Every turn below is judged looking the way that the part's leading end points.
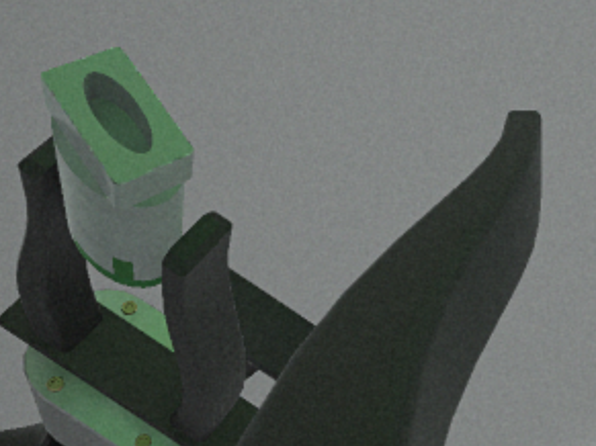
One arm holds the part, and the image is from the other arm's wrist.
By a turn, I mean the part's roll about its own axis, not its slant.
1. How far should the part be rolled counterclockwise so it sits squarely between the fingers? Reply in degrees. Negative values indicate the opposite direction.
-20.5
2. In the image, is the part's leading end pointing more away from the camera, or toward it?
toward
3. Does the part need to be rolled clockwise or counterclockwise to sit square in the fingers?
clockwise
